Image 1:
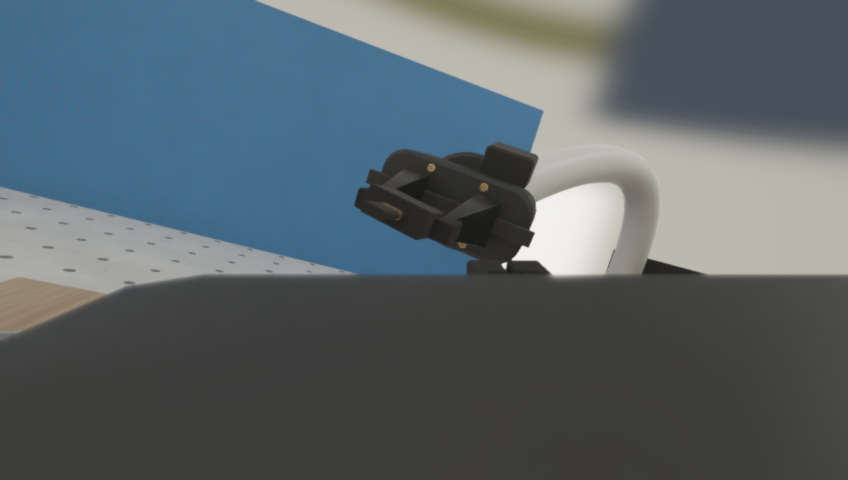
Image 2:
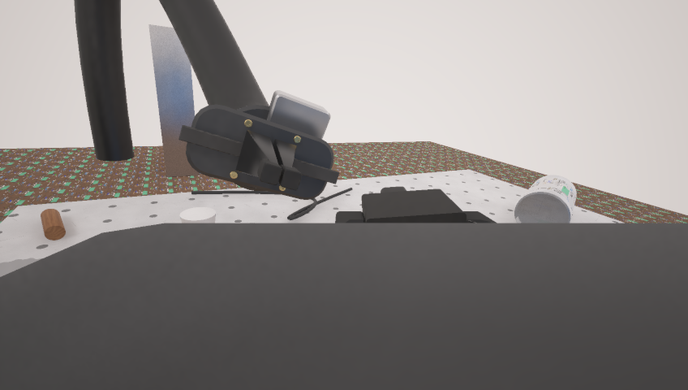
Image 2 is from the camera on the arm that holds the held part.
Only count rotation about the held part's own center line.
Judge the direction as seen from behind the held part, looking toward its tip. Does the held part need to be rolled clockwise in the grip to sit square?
Yes
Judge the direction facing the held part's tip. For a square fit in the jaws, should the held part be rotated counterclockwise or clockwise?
Counterclockwise
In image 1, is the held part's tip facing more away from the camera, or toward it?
Toward
